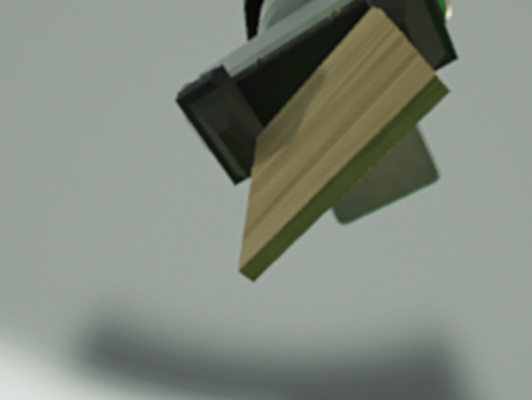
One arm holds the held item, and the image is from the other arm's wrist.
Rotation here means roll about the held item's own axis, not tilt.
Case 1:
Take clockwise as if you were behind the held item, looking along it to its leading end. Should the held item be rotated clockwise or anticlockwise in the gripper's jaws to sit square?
Anticlockwise
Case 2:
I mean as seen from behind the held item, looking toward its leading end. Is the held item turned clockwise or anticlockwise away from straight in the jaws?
Clockwise
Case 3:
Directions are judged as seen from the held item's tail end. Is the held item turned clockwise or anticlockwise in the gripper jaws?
Clockwise
